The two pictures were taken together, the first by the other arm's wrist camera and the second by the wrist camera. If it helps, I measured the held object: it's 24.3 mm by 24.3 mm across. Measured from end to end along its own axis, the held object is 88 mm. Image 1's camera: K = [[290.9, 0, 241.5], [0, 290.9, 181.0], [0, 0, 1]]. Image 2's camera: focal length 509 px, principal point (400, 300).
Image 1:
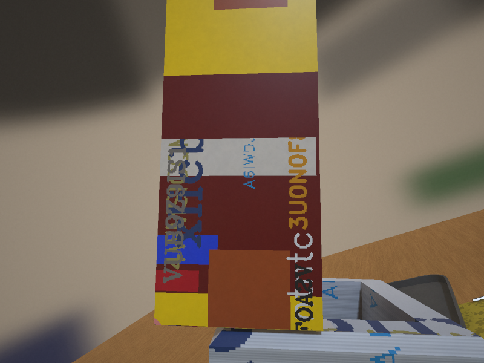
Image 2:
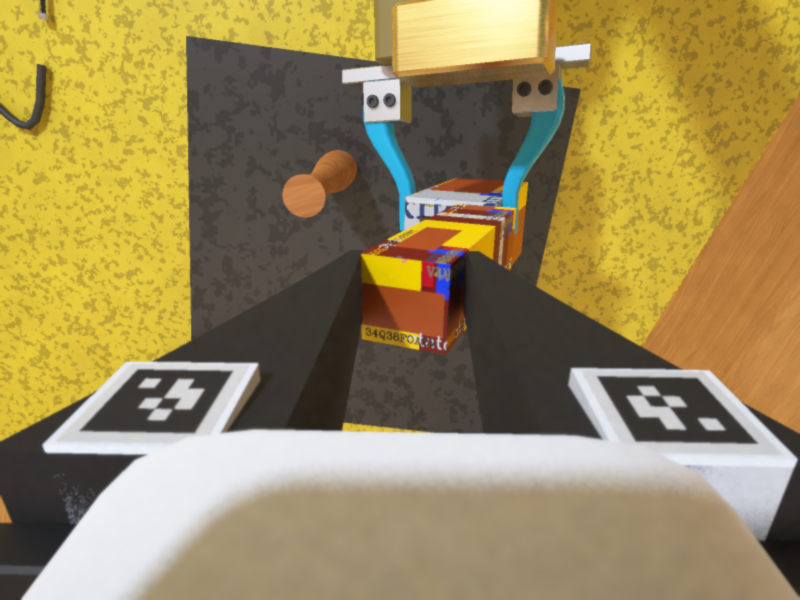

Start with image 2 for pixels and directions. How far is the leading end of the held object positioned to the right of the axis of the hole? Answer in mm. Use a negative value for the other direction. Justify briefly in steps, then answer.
Tip at (483, 235), hole at (448, 249)
Gap along the axis ≈ 0.3 mm
Pushed straight in, it lands at (483, 235)
Its miss has a component of 34.3 px right
Scale that way ≈ 2.34 px/mm
Offset = 34.3 / 2.34 = 14.7 mm
=> 14.7

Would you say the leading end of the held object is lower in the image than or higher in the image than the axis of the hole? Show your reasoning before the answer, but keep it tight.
Tip at (483, 235), hole at (448, 249)
Gap along the axis ≈ 0.3 mm
Pushed straight in, it lands at (483, 235)
Its miss has a component of 17.5 px toward the top of the picture
Scale that way ≈ 2.36 px/mm
Offset = 17.5 / 2.36 = 7.4 mm
=> higher
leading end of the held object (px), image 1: (242, 302)
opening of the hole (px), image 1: (315, 295)
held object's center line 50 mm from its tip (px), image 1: (244, 46)
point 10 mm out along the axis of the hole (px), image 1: (314, 245)
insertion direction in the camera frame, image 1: [-0.01, 0.99, -0.11]
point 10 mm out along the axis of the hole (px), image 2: (441, 255)
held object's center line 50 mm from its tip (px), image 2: (447, 266)
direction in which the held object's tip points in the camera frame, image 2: [0.38, -0.31, 0.87]
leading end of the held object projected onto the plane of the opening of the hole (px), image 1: (242, 304)

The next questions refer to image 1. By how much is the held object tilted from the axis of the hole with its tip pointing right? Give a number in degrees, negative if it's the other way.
0

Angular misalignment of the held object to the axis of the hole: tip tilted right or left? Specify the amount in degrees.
0°
